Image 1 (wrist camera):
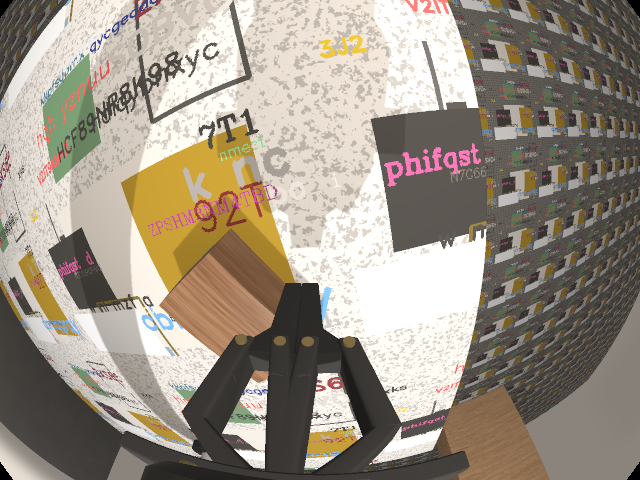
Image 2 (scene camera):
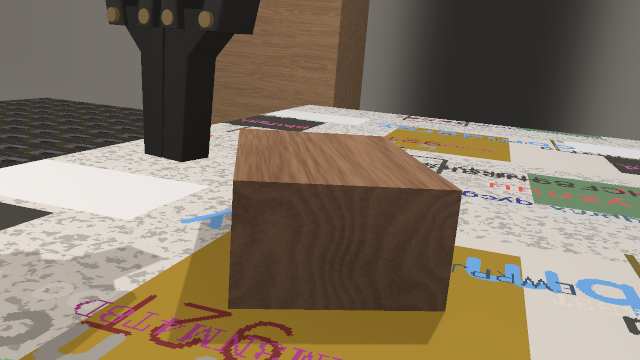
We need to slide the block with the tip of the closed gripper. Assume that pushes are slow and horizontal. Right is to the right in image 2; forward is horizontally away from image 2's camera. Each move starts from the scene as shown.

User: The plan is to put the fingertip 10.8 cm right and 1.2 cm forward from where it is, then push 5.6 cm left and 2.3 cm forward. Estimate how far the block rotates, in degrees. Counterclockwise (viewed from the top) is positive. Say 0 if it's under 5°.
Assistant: 35

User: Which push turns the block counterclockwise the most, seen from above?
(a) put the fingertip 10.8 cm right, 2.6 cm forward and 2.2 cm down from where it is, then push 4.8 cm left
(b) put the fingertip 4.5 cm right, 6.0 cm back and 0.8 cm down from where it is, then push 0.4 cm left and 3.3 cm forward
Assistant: (a)

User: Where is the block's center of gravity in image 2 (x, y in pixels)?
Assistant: (323, 202)

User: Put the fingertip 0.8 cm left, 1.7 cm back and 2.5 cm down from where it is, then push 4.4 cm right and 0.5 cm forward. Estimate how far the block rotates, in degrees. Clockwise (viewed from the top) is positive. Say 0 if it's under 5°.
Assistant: -24

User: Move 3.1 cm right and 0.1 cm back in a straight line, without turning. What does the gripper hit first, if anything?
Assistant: The block

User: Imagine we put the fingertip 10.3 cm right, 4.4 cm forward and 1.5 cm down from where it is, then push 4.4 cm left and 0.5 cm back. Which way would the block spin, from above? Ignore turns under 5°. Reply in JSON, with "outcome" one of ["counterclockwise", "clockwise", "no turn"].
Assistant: {"outcome": "counterclockwise"}

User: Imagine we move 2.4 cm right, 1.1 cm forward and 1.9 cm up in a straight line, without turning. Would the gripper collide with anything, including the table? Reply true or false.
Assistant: false

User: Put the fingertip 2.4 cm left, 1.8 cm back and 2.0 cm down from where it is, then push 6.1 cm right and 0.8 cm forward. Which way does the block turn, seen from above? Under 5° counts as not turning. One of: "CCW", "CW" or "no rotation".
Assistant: CCW

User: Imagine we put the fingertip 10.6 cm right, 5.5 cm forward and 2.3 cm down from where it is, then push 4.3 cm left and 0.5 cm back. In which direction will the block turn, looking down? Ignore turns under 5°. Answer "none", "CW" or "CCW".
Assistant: CCW
